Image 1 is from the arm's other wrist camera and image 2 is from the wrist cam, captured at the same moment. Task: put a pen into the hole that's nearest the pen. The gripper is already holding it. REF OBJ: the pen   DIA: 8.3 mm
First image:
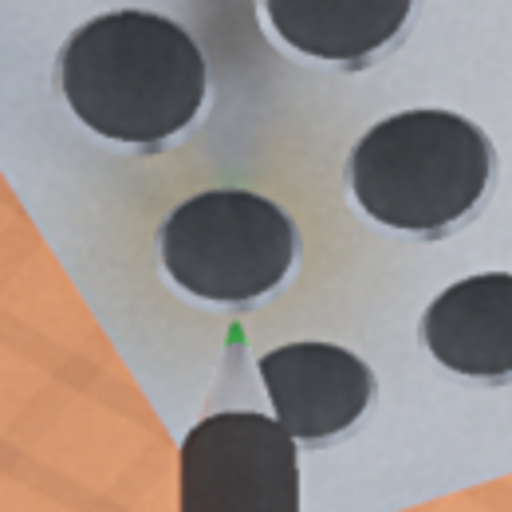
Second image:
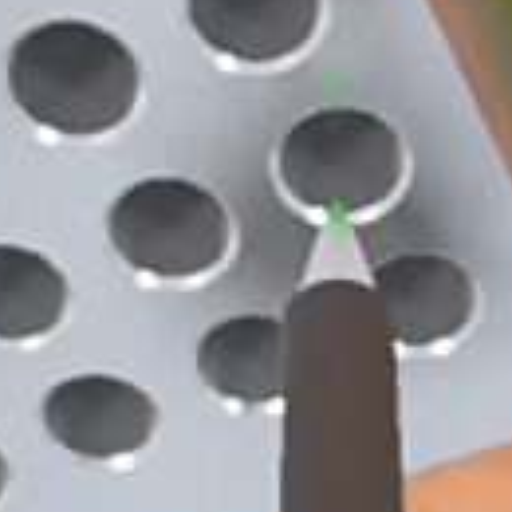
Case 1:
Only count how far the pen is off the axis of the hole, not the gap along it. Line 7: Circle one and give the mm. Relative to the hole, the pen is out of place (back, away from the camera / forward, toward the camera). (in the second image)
Forward, toward the camera, 1 mm
